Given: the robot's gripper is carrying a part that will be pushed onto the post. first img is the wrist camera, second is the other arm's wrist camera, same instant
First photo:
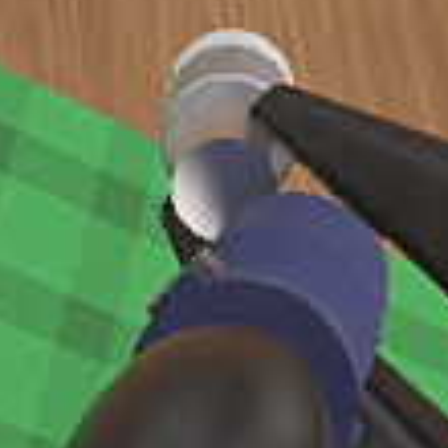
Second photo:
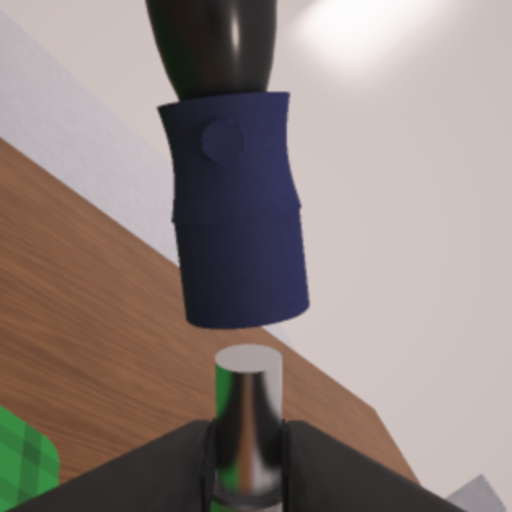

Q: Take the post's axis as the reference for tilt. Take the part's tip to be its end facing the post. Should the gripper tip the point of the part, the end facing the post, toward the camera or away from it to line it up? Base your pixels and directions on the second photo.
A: Away from it
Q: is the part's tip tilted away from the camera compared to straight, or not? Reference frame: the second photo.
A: no
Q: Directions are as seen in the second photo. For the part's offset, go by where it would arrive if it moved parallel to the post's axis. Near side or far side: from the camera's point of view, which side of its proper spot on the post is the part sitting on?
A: Near side
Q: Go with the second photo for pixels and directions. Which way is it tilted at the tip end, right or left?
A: right
